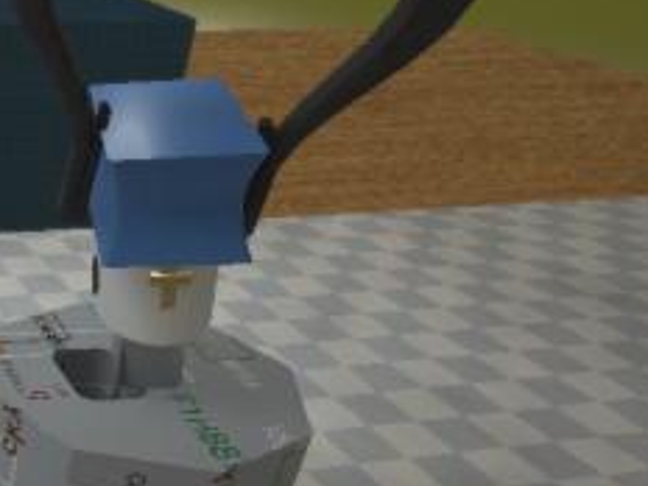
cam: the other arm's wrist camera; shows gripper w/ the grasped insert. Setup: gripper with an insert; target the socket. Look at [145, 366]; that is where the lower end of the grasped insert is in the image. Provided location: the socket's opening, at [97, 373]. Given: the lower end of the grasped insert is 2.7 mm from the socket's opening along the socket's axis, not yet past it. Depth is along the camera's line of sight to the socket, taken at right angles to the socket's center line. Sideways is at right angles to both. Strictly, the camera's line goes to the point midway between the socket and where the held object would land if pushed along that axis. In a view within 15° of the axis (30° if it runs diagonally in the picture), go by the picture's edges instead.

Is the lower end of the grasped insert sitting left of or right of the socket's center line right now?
right

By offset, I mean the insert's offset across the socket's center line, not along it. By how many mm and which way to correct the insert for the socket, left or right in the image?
11 mm left

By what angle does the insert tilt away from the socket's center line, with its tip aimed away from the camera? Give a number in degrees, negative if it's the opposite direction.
3

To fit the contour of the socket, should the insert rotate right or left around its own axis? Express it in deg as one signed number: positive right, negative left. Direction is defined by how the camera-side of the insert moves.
17
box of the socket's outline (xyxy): [46, 347, 153, 402]
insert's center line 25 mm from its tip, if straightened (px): [167, 276]
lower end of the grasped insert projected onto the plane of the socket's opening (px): [143, 375]
